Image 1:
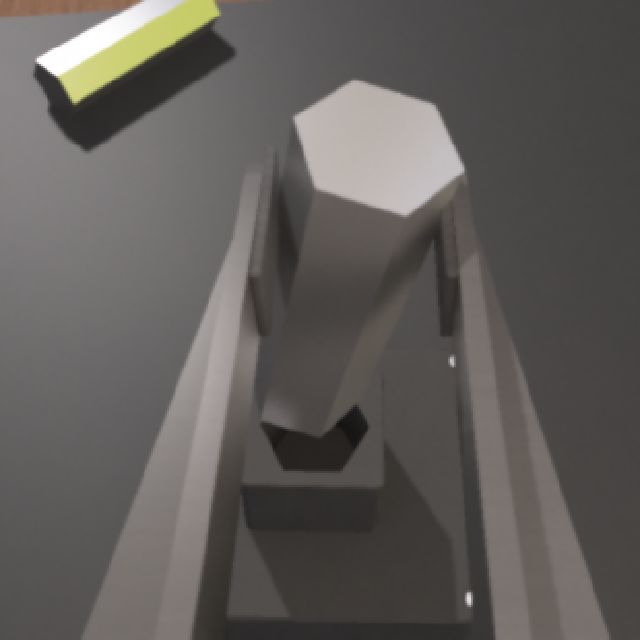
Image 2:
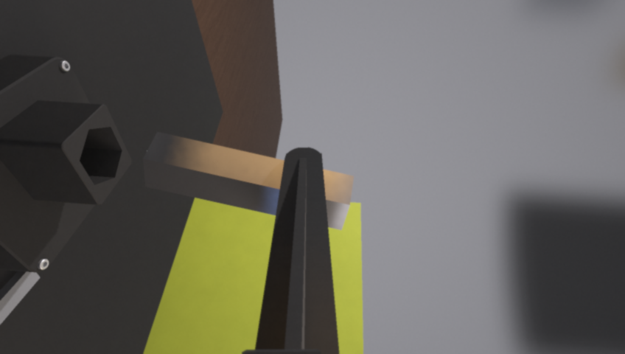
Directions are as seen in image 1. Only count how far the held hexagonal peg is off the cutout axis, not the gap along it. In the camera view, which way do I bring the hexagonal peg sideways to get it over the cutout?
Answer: To the right

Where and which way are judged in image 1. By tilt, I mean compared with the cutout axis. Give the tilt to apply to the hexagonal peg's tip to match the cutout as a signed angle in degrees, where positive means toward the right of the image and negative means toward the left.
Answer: +8°

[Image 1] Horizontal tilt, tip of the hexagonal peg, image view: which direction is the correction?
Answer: Right

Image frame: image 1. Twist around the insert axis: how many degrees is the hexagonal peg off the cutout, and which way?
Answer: 12°, clockwise

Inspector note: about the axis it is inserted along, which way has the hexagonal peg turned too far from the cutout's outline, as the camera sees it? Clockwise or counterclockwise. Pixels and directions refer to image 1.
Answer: clockwise

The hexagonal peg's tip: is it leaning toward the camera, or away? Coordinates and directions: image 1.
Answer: away

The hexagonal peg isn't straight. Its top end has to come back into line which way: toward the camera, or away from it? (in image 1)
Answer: away

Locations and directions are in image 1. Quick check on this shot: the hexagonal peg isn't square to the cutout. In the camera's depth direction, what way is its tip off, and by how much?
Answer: Away from the camera, 5°

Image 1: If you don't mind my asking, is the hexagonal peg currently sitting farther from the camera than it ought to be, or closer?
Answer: closer
